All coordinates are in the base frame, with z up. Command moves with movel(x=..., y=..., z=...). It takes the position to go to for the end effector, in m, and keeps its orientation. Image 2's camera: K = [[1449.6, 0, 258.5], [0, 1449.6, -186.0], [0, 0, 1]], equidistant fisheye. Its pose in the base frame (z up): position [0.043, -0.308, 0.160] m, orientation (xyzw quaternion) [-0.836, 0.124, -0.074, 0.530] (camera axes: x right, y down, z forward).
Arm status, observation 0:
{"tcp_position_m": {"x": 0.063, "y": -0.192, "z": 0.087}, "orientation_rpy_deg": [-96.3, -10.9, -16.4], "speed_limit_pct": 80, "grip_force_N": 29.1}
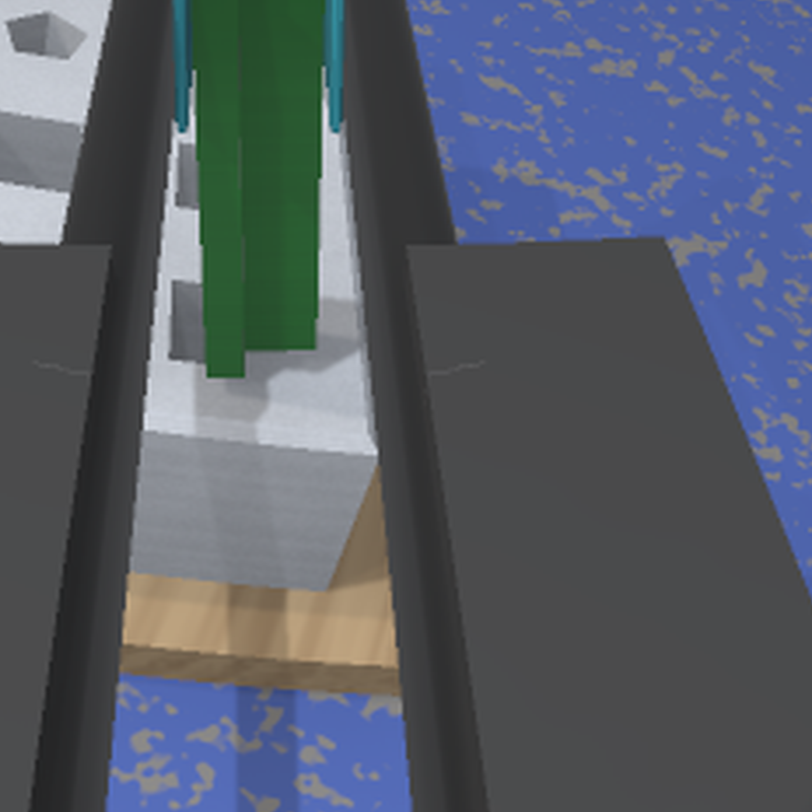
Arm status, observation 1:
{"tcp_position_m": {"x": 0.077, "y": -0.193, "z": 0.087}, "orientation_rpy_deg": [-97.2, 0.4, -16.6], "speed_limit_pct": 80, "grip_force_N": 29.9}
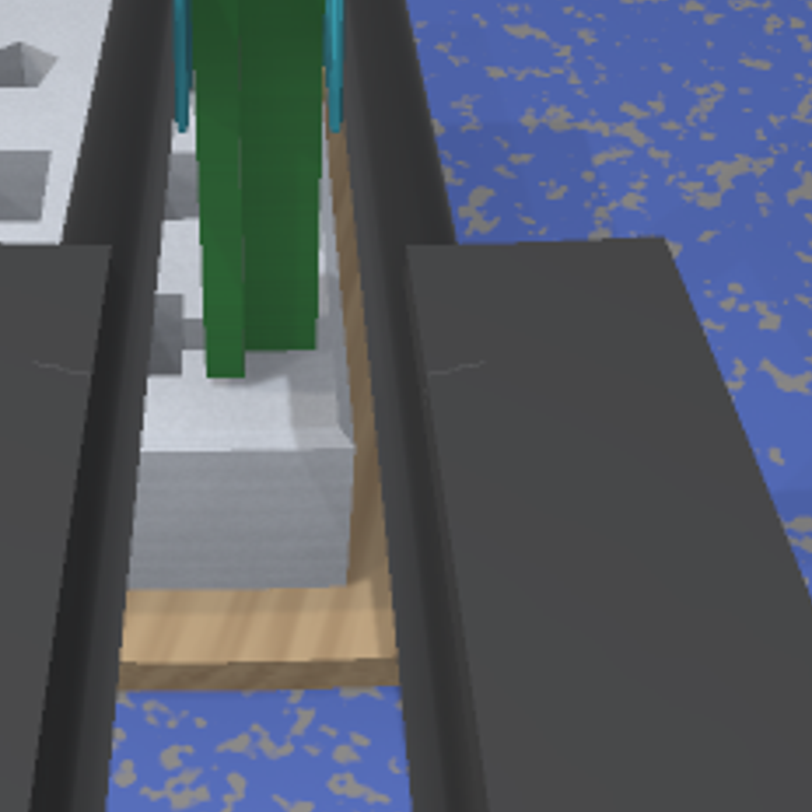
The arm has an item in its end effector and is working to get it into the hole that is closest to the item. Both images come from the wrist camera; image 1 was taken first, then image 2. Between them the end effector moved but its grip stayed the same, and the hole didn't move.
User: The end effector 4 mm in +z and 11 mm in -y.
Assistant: movel(x=0.077, y=-0.204, z=0.091)

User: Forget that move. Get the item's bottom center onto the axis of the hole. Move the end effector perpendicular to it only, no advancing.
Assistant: movel(x=0.070, y=-0.188, z=0.087)
